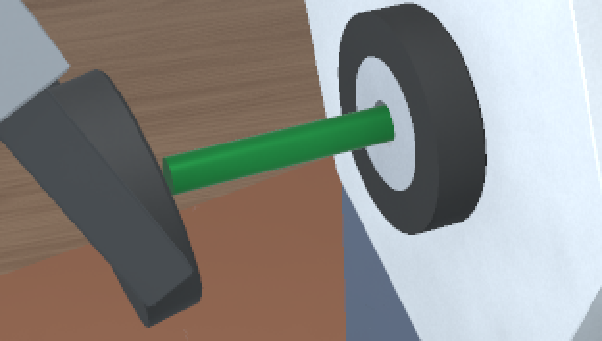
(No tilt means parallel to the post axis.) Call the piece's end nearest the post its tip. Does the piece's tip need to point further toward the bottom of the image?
Yes
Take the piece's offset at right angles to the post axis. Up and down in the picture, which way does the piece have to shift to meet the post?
Up
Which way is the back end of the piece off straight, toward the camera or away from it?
Away from the camera, by 3.1°.
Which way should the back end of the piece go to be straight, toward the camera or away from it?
Toward the camera, by 3.1°.
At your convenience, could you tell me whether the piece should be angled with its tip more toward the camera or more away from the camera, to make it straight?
Away
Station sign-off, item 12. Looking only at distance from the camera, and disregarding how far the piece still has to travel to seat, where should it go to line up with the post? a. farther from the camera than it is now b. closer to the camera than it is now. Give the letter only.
a
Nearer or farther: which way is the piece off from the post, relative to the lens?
Nearer
